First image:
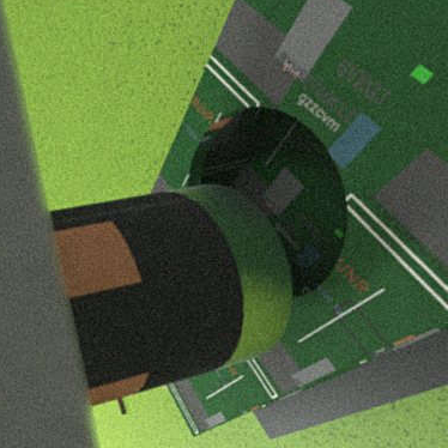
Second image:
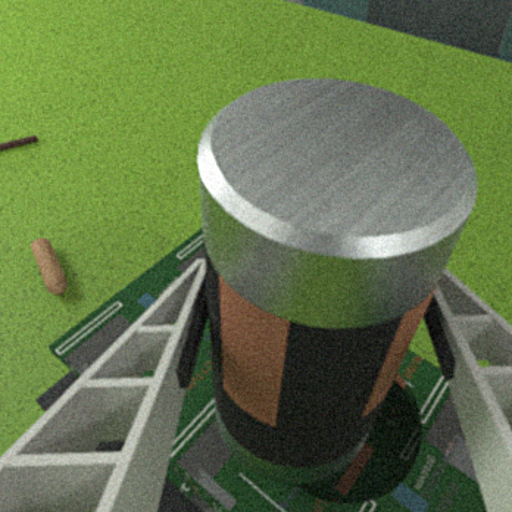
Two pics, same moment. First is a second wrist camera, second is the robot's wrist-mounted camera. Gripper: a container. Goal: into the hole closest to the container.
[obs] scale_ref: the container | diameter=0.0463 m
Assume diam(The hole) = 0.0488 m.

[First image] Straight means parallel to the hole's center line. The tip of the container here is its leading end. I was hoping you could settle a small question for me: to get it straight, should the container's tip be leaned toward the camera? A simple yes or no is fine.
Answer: Yes
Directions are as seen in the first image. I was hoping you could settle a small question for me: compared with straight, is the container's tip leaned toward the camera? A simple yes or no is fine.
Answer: No
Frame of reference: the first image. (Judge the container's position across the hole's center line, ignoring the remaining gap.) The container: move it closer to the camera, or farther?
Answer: Closer
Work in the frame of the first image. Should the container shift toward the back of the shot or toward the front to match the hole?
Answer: Toward the front
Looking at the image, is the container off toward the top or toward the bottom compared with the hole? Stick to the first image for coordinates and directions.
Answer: It's off toward the bottom of the image.
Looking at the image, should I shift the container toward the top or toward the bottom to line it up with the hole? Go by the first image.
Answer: Shift it toward the top of the image.
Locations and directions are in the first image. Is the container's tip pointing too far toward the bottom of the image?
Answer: Yes
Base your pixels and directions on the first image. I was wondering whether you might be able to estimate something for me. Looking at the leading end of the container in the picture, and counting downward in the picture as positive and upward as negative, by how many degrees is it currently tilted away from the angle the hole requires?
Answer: +4°
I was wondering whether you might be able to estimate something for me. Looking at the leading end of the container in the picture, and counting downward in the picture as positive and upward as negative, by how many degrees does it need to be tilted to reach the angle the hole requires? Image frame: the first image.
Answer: -4°
